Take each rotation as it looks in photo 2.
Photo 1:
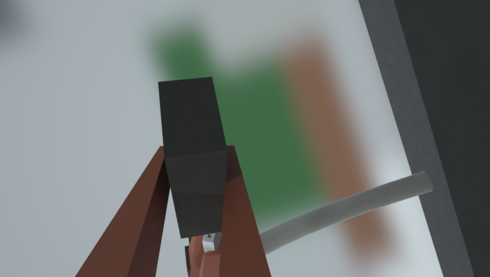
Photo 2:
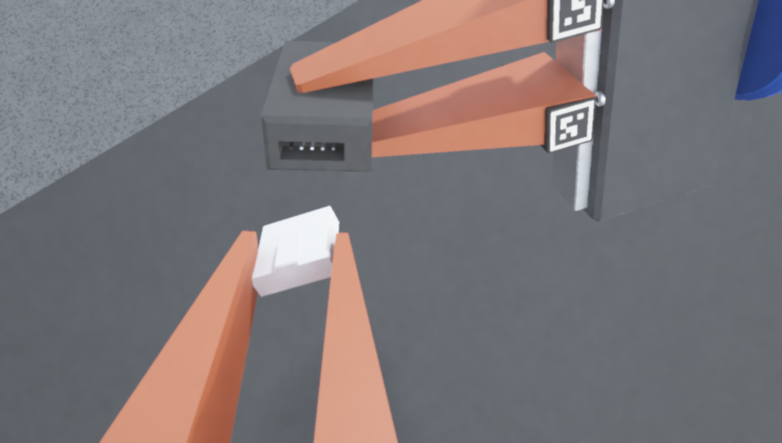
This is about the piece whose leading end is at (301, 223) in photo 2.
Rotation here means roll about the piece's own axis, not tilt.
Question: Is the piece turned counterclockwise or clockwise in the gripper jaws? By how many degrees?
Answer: counterclockwise, 22°
